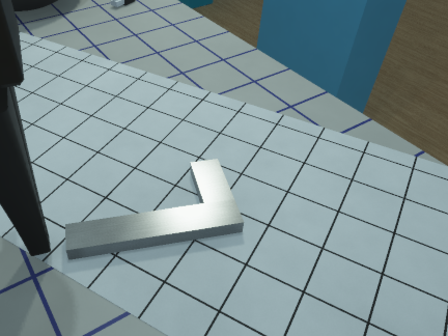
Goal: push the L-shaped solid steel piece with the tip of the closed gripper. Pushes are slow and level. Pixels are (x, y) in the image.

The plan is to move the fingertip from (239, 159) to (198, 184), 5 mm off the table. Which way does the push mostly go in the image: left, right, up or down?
left

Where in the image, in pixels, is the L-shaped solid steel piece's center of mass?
(171, 215)

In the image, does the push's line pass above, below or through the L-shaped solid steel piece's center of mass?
Above it

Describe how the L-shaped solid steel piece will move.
It slides, and turns counterclockwise by about 10° (seen from above).
